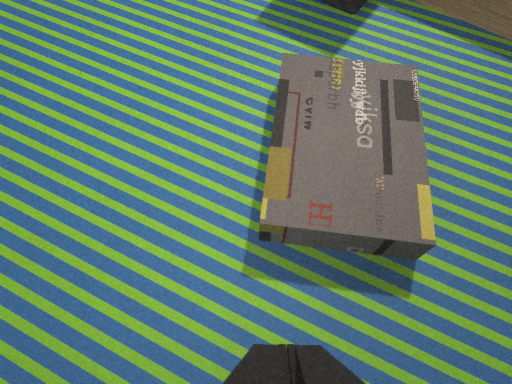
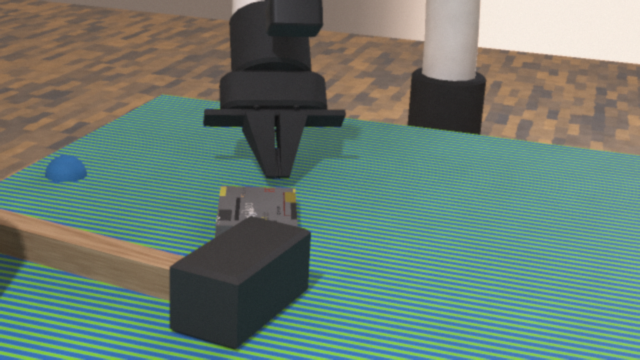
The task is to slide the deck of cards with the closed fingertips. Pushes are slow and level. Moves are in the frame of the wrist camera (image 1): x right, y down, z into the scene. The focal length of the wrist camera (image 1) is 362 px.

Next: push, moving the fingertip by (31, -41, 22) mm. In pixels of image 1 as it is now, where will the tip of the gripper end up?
(365, 213)

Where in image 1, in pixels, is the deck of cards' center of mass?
(343, 147)

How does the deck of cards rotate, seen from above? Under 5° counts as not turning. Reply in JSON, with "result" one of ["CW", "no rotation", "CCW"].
{"result": "CCW"}
